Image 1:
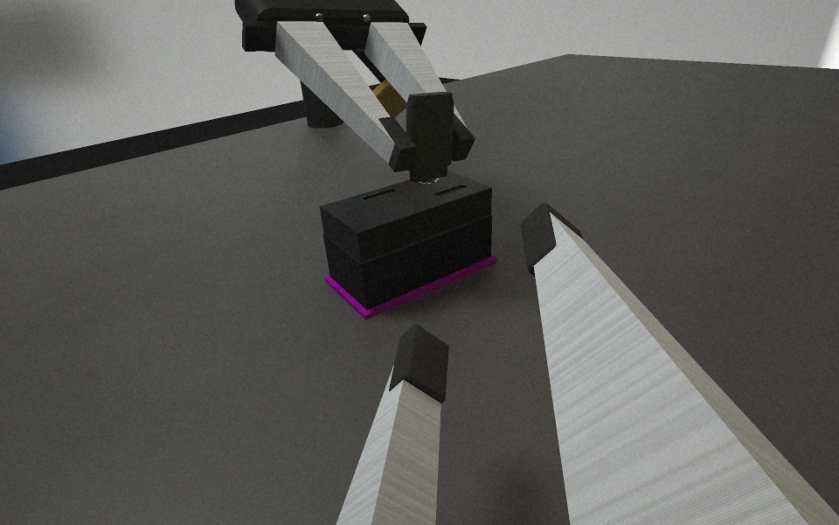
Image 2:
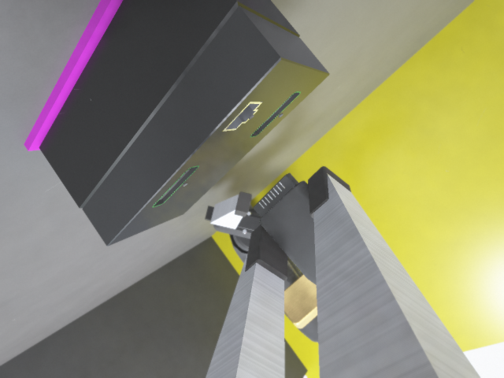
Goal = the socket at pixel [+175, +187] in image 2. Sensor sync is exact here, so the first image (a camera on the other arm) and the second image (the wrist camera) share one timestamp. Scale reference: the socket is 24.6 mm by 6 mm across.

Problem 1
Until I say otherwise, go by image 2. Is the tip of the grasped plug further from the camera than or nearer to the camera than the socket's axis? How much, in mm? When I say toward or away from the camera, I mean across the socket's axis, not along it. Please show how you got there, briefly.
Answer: Image 2: tip at (270, 190), socket at (175, 187)
Image 1: tip at (428, 178), socket at (379, 194)
Let g be the gap along the axis, d the offset away from image 2's camera, and s the offset to the right in image 2
s ≈ 30.7 mm
In image 2 it looks 25.6 mm out along the axis: 0.97 g + 0.26 d - 0.03 s = 25.6
In image 1 it looks 6.8 mm out along the axis: 0.93 g - 0.37 d - 0.02 s = 6.8
Solving: g = 19.5 mm, d = 29.1 mm
=> Further, 29.1 mm
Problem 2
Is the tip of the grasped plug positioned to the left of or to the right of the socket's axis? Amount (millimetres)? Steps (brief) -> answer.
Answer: Tip at (270, 190), socket at (175, 187)
Gap along the axis ≈ 19.7 mm
Pushed straight in, it lands at (245, 156)
Its miss has a component of 73.5 px to the right
Scale that way ≈ 2.39 px/mm
Offset = 73.5 / 2.39 = 30.8 mm
=> Right, 30.8 mm
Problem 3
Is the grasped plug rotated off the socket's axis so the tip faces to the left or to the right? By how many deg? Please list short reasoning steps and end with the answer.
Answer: Tip at (270, 190)
20 mm back along its center line: (300, 223)
If it were straight, that would be at (297, 225)
The difference has a component of 3.0 px to the right
At about 2.23 px/mm, that's 3.0 / 2.23 = 1.3 mm
Its tail end leans asin(1.3 / 20) = 4° that way, so its tip points to the left
=> Left, 4°
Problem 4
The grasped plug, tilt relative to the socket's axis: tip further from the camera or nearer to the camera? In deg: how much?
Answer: Further, 3°
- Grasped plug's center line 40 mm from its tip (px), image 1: (430, 106)
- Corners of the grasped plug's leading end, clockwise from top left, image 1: (409, 180), (442, 173), (447, 176), (414, 182)
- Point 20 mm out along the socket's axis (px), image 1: (376, 164)
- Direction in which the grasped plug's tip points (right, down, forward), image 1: [-0.02, 0.89, 0.46]
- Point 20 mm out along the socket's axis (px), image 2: (206, 230)
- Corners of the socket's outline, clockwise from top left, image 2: (189, 168), (199, 165), (162, 203), (152, 207)
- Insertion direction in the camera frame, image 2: [-0.60, -0.79, 0.12]
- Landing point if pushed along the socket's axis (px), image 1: (430, 209)
